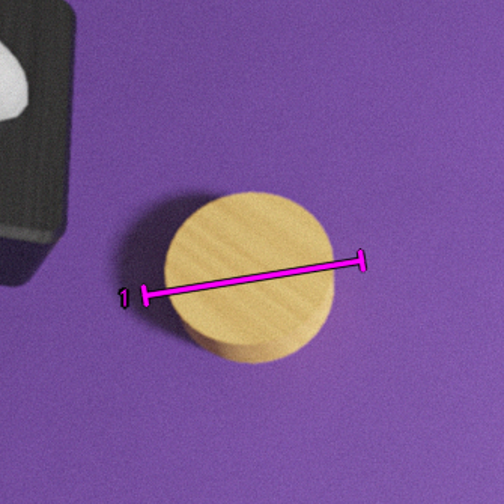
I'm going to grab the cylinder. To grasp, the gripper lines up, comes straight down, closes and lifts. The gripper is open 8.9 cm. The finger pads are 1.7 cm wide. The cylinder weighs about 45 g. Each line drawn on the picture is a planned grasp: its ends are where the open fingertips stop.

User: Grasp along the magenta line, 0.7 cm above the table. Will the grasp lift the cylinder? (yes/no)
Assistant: yes
